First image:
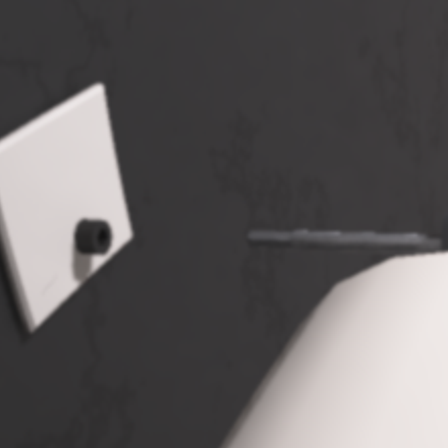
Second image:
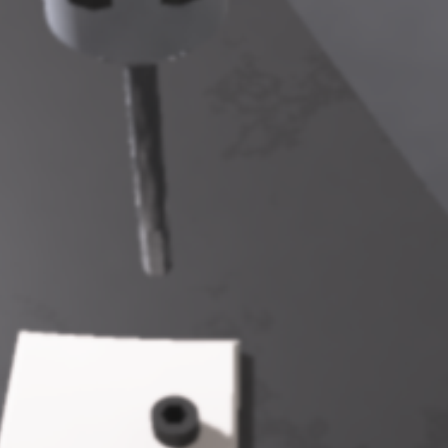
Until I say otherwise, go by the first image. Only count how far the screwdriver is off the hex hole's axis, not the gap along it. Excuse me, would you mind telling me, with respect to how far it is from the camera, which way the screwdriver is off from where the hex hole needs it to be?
Too far from the camera
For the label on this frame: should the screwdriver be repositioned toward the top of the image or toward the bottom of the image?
Bottom
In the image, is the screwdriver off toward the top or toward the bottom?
Top
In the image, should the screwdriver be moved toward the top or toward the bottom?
Bottom
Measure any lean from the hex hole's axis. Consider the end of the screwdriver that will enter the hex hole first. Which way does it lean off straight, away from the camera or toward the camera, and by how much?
Toward the camera, 2°
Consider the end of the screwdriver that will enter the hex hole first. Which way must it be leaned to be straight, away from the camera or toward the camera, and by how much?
Away from the camera, 2°
